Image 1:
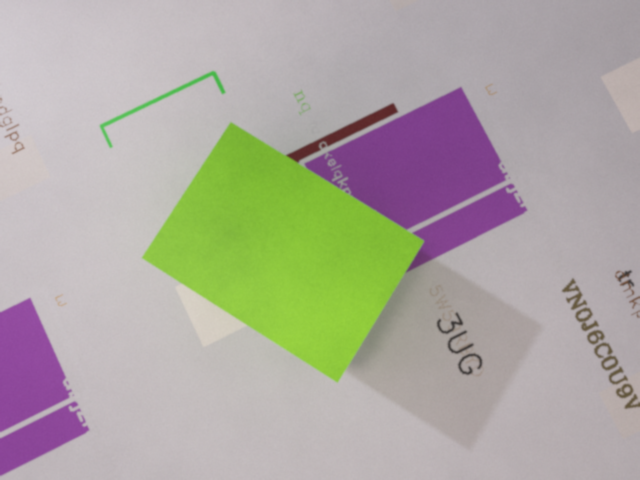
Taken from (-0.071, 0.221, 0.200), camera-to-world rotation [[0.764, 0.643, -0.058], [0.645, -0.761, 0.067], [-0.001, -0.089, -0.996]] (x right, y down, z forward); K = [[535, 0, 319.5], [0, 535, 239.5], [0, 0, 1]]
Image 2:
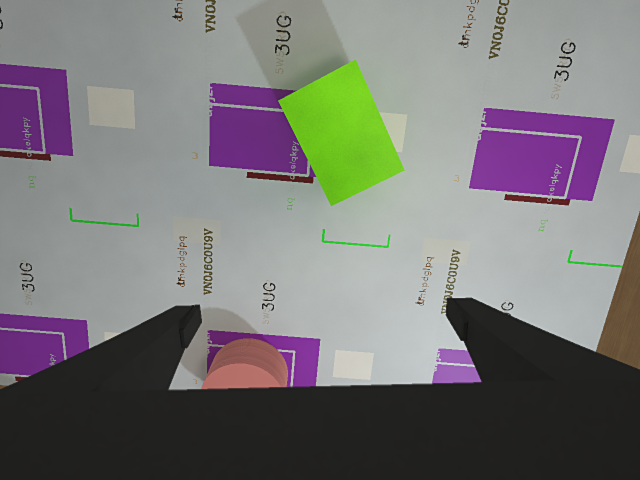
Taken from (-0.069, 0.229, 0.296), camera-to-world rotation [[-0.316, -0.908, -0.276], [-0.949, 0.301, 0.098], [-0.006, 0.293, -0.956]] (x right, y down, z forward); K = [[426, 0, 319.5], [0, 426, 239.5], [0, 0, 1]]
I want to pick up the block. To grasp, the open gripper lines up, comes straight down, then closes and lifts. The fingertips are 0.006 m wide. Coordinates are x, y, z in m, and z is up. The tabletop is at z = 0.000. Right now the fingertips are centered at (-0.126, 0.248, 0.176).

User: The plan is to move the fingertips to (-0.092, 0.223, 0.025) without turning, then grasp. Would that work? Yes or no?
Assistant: Yes

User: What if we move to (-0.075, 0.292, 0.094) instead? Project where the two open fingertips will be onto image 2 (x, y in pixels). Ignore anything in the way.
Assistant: (119, 167) and (279, 162)

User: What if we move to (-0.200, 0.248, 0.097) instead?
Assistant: (295, 364) and (437, 361)

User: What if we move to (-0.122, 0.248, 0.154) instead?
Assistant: (213, 276) and (425, 270)

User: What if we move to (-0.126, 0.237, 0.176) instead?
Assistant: (234, 302) and (481, 295)

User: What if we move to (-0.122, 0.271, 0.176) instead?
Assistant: (127, 324) and (369, 317)

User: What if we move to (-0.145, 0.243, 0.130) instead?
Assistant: (257, 299) and (436, 294)

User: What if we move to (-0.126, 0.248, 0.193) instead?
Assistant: (184, 340) and (462, 333)

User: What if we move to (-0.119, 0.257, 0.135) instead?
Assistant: (201, 257) and (390, 251)
